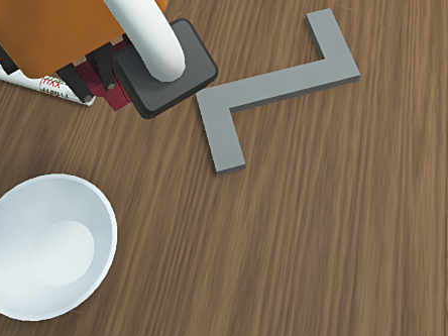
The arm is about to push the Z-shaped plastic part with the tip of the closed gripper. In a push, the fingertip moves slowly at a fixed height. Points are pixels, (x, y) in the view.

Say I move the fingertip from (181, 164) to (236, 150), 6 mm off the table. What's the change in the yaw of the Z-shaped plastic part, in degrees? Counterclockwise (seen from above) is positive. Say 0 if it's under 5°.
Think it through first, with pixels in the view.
In the view, it goes mostly right.
The center of mass is at (277, 86).
The push's line passes below the center of mass.
Pushing right, below the center of mass, turns it counterclockwise.
Answer: 11
